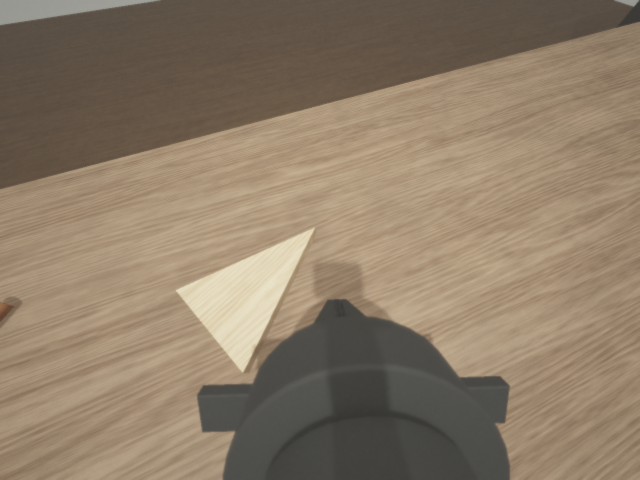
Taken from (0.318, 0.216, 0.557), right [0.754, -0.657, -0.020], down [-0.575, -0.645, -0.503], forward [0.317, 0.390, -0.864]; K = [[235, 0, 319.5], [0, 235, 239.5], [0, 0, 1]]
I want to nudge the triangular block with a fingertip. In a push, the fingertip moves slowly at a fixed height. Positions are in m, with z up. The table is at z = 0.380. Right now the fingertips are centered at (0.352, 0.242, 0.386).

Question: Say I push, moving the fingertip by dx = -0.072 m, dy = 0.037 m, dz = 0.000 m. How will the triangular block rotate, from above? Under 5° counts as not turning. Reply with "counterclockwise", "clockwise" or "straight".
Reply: clockwise

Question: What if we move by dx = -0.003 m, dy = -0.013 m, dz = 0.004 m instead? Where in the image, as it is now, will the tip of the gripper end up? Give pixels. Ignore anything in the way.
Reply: (346, 324)

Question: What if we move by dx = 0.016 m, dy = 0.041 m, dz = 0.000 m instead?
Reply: (316, 257)
